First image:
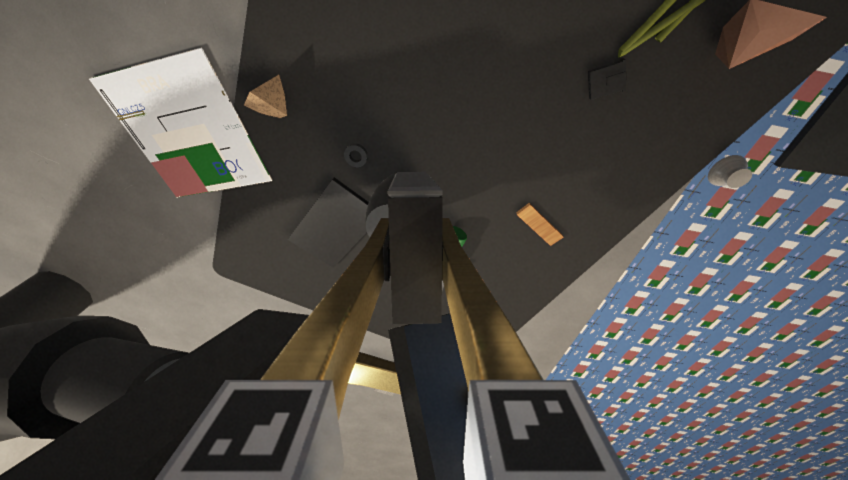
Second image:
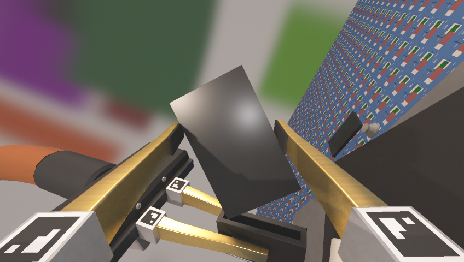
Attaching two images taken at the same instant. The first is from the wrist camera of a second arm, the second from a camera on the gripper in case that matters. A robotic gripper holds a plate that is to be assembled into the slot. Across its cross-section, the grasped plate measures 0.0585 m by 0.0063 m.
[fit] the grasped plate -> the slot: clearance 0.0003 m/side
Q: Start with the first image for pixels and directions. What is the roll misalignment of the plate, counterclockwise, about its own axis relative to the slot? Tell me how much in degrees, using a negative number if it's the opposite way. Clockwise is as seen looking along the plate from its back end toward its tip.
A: +21
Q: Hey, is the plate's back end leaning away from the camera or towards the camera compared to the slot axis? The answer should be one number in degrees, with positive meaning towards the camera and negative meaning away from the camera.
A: +29
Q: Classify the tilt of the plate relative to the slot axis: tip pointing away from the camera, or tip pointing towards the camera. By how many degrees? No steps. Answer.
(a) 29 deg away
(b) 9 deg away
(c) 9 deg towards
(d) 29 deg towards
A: a
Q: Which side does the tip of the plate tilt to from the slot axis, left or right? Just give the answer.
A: Left
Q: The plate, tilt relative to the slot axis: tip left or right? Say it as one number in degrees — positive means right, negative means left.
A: -12
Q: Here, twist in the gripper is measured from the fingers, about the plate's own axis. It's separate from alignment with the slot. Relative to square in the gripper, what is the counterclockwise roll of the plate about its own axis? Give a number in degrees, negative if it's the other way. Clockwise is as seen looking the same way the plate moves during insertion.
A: -6
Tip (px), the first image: [425, 319]
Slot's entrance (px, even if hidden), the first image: [414, 282]
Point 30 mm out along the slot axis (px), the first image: [415, 346]
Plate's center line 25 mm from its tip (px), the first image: [438, 379]
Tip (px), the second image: [263, 203]
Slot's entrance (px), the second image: [259, 224]
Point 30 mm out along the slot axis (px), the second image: [259, 195]
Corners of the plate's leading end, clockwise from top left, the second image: [228, 215], [299, 186], [301, 189], [227, 219]
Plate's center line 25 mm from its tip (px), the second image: [248, 173]
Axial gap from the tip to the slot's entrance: 18.5 mm
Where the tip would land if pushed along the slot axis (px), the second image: [263, 219]
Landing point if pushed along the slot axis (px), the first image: [425, 280]
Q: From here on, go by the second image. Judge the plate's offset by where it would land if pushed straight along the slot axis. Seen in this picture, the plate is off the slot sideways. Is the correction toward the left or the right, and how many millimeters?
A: Toward the left, 2.9 mm
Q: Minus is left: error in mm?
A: 2.9 mm
